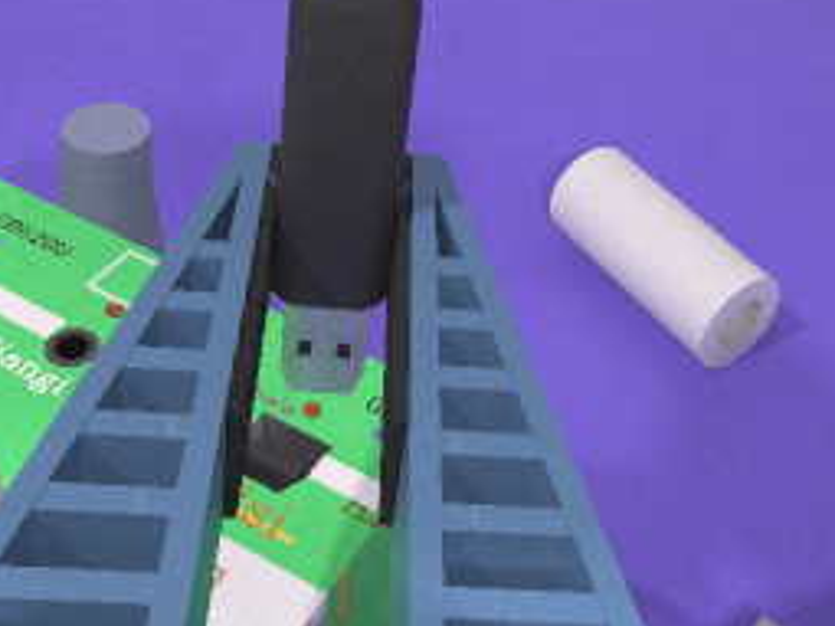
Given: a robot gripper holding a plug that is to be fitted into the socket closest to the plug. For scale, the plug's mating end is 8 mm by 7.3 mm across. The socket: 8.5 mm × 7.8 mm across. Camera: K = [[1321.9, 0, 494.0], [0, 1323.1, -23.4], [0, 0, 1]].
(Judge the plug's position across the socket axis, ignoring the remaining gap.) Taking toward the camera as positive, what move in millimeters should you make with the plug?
-2.3 mm

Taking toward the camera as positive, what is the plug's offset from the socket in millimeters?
2.3 mm

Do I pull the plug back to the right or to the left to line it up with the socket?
left

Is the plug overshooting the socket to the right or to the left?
right

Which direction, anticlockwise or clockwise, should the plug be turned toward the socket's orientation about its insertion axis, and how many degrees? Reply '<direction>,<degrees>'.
clockwise,29

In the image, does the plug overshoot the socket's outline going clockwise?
No.

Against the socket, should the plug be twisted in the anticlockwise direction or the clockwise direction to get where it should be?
clockwise
